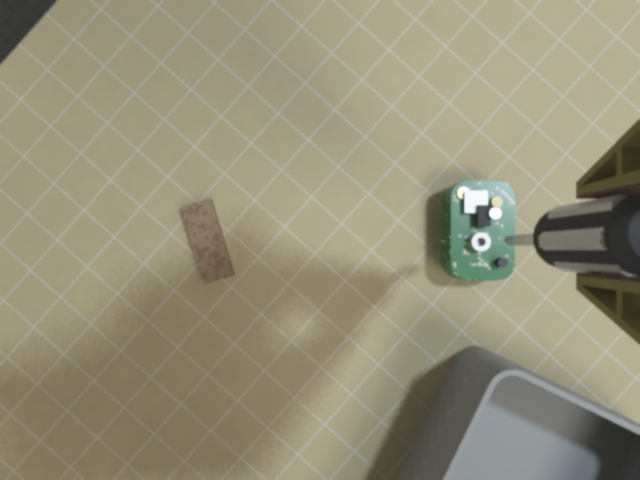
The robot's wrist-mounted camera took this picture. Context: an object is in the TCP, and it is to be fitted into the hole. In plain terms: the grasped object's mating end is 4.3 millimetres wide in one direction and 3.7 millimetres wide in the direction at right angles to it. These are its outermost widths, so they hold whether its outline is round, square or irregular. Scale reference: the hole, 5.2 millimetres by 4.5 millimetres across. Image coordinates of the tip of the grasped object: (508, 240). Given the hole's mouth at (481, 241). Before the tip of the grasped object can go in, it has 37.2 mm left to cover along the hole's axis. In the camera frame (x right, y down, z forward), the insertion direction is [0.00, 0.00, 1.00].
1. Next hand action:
It's lined up and straight, so slide it straight in.
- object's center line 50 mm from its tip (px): (564, 237)
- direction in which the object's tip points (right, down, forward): [0.00, 0.00, 1.00]
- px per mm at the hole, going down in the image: 2.1
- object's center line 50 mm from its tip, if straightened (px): (564, 237)
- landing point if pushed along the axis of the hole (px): (481, 241)
